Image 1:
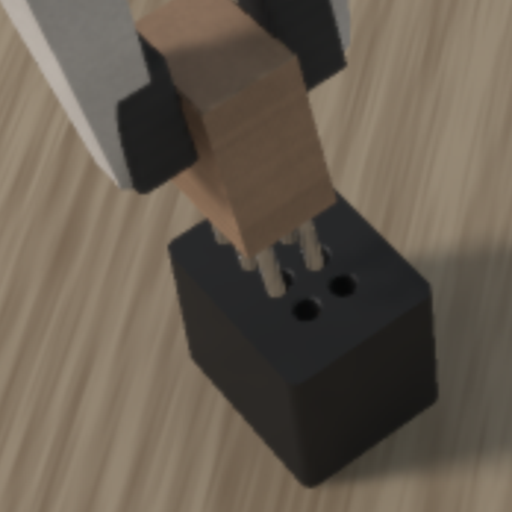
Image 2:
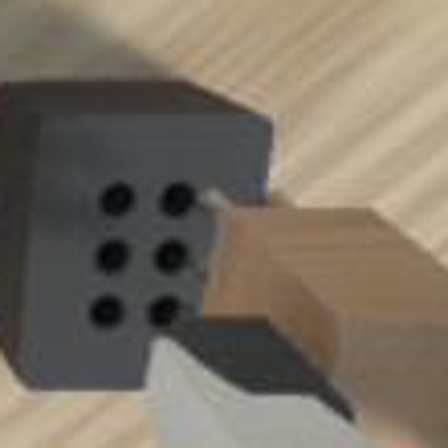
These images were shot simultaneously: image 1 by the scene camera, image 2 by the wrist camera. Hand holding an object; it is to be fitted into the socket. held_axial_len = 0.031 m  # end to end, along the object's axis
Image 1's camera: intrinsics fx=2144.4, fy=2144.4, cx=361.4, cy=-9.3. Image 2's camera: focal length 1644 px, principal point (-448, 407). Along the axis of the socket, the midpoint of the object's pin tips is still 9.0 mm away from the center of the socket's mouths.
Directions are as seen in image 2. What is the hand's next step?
Swing the object's tail end 3° to the left and 7° toward the top of the picture, pivoting on its tip. Move the object 4 mm to the left and 2 mm toward the bottom of the picture. Then push it straight in.
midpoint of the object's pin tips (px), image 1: (269, 250)
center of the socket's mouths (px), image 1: (298, 267)
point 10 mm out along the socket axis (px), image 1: (290, 213)
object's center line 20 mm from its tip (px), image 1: (229, 122)
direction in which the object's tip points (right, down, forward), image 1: [0.18, 0.73, 0.66]
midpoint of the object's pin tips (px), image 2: (228, 259)
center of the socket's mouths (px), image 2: (142, 256)
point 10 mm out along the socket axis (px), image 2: (175, 286)
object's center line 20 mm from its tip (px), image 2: (327, 362)
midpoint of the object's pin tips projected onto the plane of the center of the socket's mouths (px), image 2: (194, 235)
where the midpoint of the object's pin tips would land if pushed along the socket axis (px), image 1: (277, 299)
